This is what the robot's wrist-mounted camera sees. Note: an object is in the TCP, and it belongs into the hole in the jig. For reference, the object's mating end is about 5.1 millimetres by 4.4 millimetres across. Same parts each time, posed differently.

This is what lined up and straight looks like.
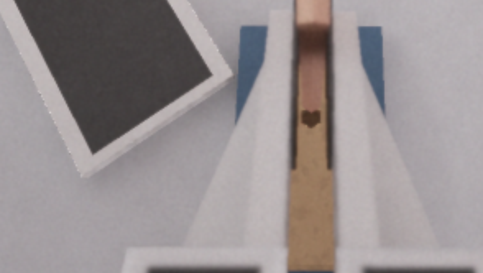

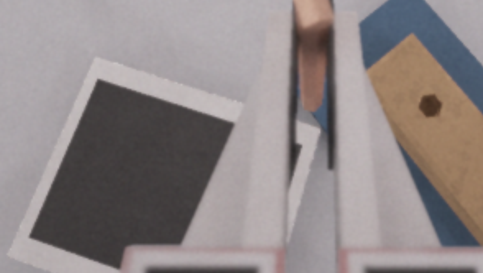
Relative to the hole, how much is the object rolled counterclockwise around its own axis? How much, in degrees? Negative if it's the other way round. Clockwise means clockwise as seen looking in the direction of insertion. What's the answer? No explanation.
-20
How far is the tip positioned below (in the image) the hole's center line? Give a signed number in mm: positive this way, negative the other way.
-0.6
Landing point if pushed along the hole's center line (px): (311, 102)
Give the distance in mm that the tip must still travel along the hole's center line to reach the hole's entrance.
Unclear when looking along the axis: about 0 to 18 mm. A side view would settle it.

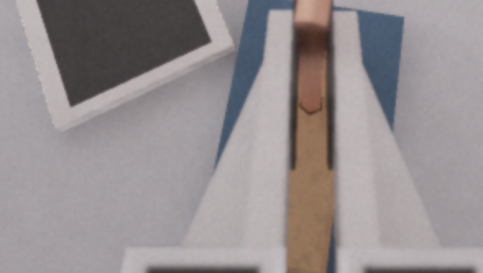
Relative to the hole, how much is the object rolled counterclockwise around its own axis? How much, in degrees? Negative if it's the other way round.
0
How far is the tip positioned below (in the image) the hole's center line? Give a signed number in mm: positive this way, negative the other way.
0.0
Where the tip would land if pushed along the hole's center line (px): (311, 101)
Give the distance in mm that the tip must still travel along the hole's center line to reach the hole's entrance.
Unclear when looking along the axis: about 0 to 16 mm. A side view would settle it.

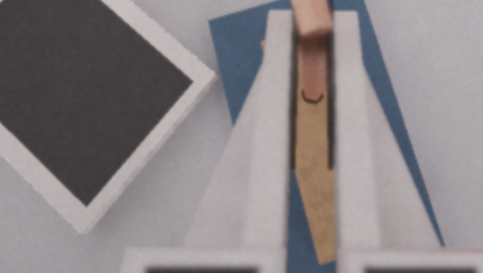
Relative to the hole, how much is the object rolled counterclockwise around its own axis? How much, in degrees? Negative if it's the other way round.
0
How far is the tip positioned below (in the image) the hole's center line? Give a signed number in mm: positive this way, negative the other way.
-0.2
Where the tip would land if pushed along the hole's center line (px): (313, 91)
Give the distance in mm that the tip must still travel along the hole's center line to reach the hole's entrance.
Unclear when looking along the axis: about 1 to 20 mm. A side view would settle it.
